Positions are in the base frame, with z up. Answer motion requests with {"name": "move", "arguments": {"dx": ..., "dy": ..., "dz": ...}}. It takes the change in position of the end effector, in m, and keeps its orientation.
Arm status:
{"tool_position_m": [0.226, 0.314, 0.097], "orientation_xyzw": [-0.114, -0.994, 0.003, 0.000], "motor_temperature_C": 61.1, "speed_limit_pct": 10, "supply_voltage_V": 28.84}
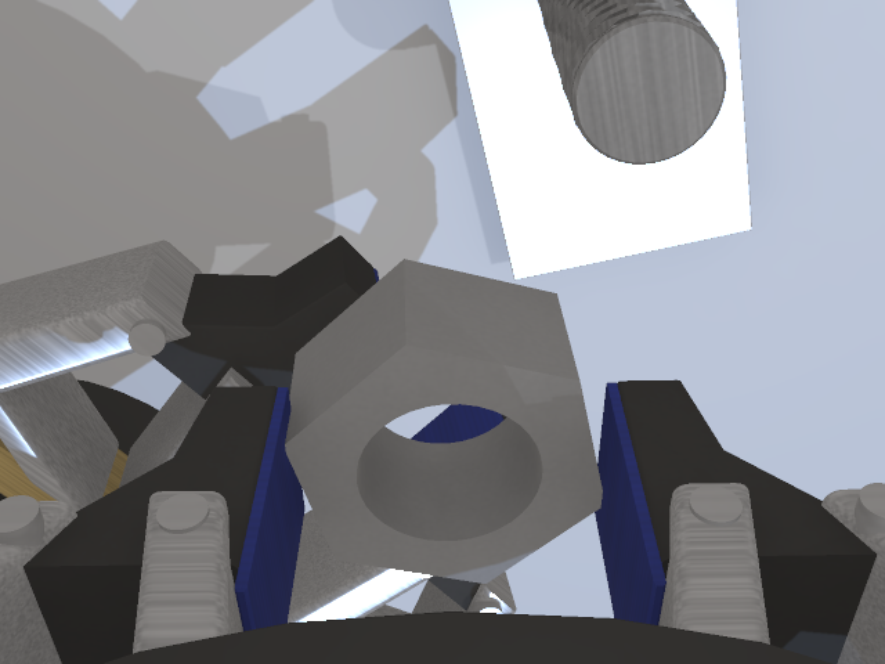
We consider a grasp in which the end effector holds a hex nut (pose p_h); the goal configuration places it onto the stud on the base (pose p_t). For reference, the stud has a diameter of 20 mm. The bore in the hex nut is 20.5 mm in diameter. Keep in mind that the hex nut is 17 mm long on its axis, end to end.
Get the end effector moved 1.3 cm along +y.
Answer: {"name": "move", "arguments": {"dx": 0.000, "dy": 0.013, "dz": 0.000}}
